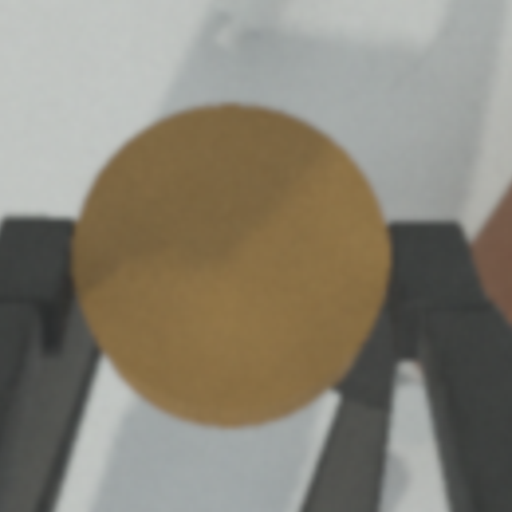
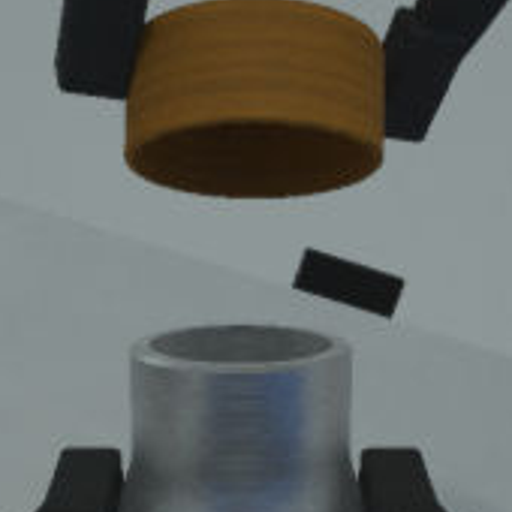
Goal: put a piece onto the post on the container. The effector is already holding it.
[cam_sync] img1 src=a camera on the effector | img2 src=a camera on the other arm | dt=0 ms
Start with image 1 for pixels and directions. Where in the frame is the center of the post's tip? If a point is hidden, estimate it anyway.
(241, 268)

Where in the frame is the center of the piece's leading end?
(230, 282)

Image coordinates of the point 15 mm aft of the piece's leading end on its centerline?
(231, 251)

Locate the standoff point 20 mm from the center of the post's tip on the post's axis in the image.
(226, 270)

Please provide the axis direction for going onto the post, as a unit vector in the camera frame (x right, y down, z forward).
[0.11, 0.12, 0.99]

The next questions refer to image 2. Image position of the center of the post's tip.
(240, 342)

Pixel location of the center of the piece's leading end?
(253, 165)

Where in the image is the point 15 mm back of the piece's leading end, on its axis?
(254, 70)

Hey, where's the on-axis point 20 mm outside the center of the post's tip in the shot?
(240, 217)

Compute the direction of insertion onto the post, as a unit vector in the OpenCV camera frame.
[0.00, 0.97, 0.22]

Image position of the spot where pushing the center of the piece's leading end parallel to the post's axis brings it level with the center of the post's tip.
(253, 343)

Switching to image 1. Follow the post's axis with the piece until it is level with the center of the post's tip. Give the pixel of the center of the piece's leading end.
(250, 278)

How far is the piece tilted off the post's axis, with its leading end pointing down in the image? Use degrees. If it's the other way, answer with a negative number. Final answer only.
16

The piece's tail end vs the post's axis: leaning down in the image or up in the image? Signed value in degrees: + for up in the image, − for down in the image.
16

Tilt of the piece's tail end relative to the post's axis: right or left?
right

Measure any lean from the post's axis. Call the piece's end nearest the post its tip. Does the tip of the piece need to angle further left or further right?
Further right

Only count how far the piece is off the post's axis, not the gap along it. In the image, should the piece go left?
Yes

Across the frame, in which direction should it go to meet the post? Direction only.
left

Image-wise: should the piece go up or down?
Up
